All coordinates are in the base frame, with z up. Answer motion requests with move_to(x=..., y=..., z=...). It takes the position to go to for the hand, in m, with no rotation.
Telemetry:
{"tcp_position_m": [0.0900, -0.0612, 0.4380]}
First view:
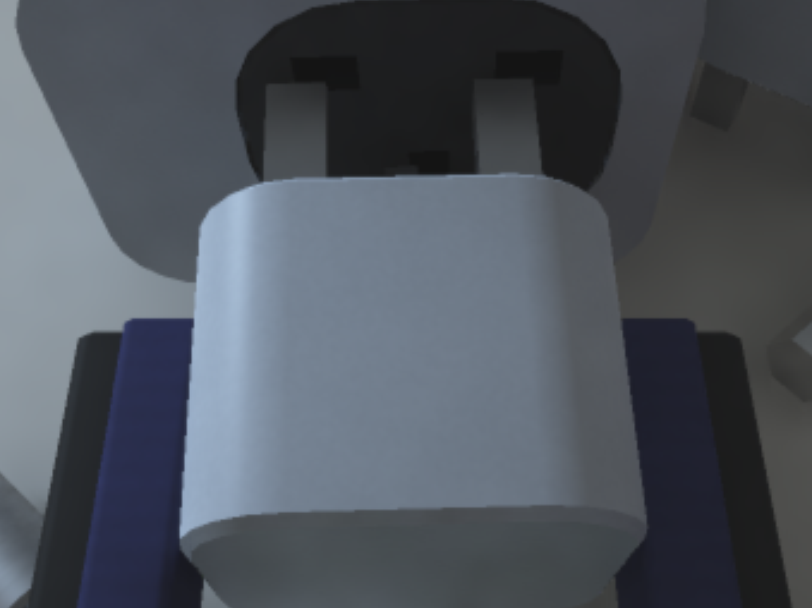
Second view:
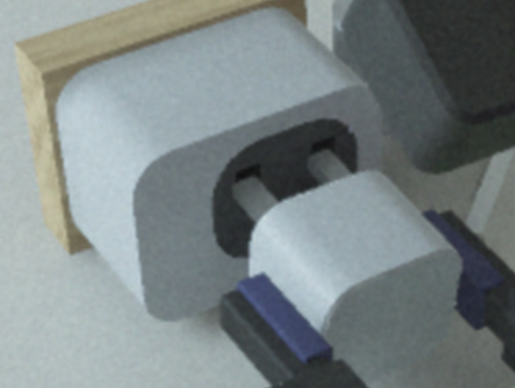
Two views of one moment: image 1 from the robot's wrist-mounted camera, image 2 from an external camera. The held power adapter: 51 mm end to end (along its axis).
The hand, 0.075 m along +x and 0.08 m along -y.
move_to(x=0.1650, y=-0.1412, z=0.4380)
